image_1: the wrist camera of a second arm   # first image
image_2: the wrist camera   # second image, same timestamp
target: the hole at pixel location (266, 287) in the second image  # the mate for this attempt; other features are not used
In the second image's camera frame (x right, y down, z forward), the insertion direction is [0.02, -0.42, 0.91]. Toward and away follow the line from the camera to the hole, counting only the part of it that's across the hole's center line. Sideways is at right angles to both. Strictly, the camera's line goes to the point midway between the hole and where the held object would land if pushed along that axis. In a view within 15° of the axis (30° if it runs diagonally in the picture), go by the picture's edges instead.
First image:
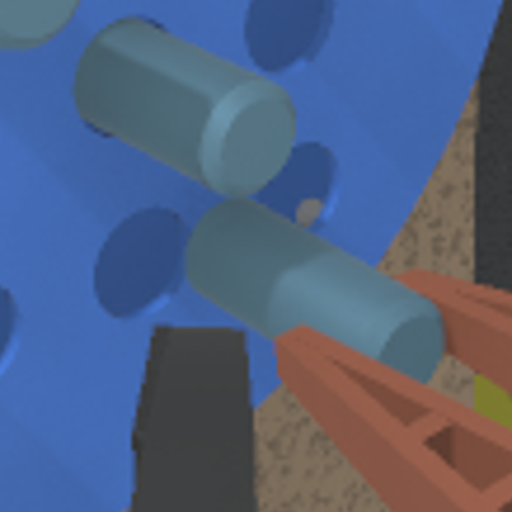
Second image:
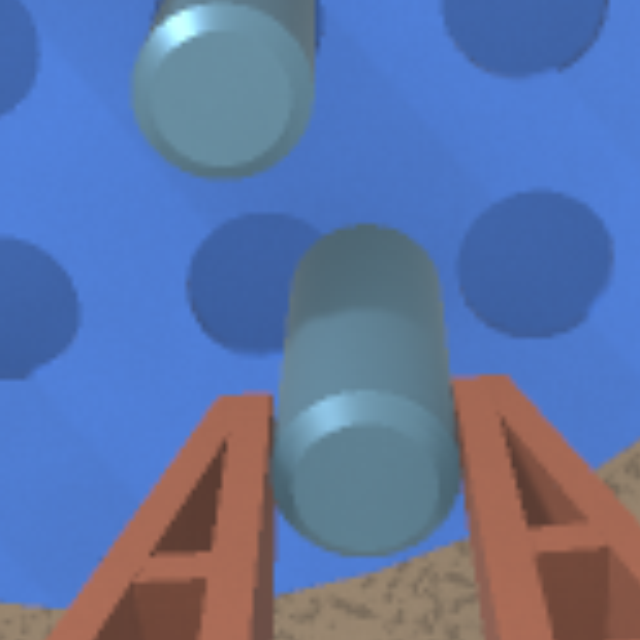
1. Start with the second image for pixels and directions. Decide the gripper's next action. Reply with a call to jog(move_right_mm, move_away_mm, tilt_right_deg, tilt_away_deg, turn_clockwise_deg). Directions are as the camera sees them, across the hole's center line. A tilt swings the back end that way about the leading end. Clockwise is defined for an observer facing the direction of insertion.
jog(-10.5, 1.9, 2, 0, 0)
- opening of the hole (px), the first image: (143, 263)
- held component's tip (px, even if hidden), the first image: (220, 243)
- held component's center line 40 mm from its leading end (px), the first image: (404, 355)
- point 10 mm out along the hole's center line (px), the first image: (185, 290)
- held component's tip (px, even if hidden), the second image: (365, 288)
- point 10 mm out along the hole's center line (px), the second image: (263, 326)
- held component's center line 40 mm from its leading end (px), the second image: (365, 482)
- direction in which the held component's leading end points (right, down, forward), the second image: [0.04, -0.41, 0.91]
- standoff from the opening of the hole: 4 mm
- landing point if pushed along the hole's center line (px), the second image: (364, 272)
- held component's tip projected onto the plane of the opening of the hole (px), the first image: (202, 232)
